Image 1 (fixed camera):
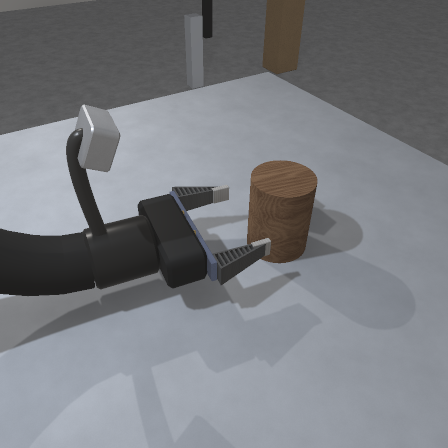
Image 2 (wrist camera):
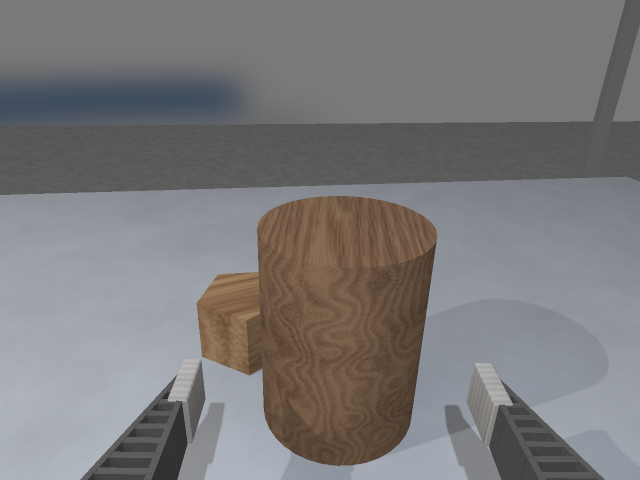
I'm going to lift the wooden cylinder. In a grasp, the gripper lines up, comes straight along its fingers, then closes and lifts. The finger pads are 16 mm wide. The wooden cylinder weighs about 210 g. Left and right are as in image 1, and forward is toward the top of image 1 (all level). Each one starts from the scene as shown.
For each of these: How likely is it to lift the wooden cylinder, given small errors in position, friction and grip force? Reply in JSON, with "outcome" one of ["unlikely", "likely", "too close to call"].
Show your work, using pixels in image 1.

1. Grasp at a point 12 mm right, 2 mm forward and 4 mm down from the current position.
Open fingertips: (239, 195) and (279, 245)
Their height above the table: 45 mm
Way in: clear.
The fingers overlap it by 8 mm from their tips.
They only catch its edge, so the first finger pushes it aside.
Answer: {"outcome": "unlikely"}

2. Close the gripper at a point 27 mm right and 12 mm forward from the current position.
Open fingertips: (251, 188) and (292, 236)
Their height above the table: 48 mm
Way in: clear.
The fingers overlap it by 25 mm from their tips.
Width at the pads: 65 mm
Once gripped, the pads press on it about 20° from head-on.
Weight: about 210 g
Center of mass: (279, 212)
The pads can hold that.
Answer: {"outcome": "likely"}
